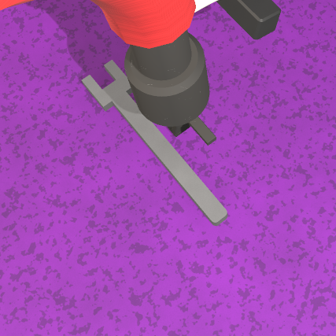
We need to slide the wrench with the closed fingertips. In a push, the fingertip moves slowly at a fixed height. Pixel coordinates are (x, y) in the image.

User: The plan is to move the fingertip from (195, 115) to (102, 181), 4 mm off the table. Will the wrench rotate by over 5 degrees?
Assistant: Yes
